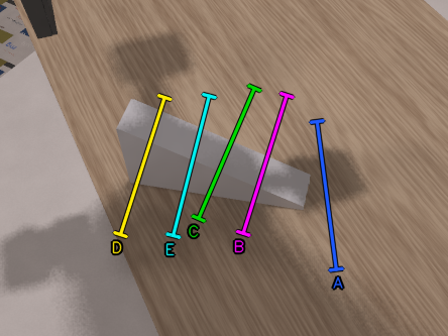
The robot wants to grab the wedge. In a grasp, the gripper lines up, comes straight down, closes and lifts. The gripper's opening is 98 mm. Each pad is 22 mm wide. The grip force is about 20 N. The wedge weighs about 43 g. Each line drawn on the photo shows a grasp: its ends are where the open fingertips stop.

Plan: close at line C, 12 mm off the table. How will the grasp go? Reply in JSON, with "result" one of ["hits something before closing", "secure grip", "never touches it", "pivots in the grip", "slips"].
{"result": "secure grip"}
